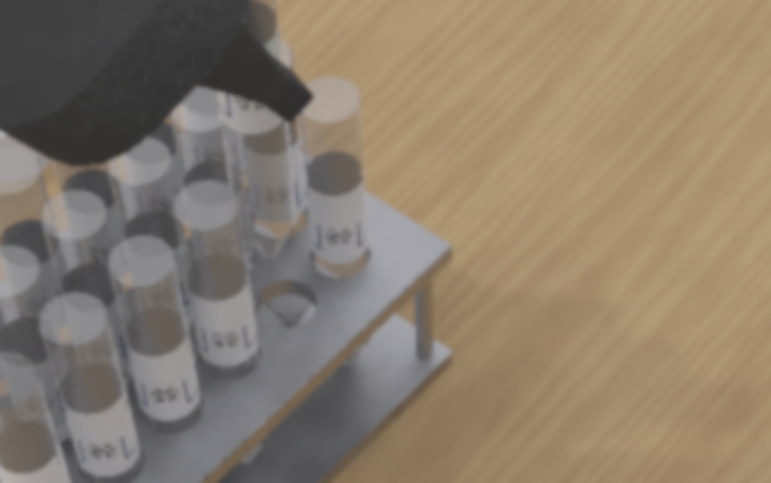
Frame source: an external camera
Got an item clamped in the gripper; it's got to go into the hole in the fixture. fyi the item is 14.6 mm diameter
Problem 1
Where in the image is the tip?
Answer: [269, 252]
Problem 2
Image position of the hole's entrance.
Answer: [285, 303]
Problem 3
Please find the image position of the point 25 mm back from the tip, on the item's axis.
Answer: [262, 184]
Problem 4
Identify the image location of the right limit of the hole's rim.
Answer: [316, 300]
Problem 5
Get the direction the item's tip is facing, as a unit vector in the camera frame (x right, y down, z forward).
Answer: [-0.01, 0.49, 0.87]
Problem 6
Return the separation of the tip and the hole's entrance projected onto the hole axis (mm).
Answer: 26
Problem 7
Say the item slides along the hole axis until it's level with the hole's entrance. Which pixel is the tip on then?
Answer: [277, 320]
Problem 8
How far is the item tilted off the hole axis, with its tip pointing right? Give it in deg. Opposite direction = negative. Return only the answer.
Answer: 0
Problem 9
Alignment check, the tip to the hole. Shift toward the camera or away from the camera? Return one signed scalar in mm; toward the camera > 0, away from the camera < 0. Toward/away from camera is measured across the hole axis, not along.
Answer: -5
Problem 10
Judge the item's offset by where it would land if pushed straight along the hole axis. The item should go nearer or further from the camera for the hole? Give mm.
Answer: Further, 5 mm.
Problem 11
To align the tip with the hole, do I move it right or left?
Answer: right
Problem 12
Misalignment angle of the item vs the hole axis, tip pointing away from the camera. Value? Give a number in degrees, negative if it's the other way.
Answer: +2
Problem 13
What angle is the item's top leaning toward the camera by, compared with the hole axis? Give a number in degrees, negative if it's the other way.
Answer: +2
